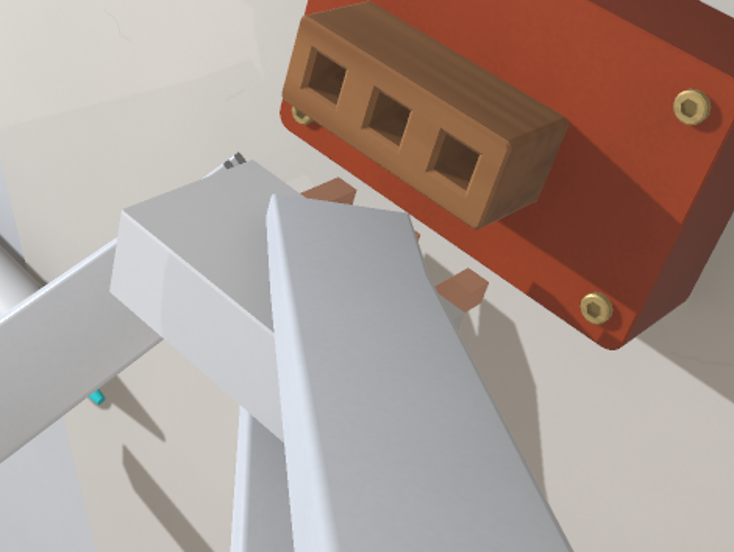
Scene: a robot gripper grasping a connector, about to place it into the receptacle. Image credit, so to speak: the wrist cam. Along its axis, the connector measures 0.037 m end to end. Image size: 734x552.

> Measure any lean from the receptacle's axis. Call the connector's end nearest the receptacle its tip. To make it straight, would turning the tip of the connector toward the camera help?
No

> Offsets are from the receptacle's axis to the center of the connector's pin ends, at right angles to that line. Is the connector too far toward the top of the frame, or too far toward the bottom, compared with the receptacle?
Too far toward the bottom

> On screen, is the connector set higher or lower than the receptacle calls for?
lower
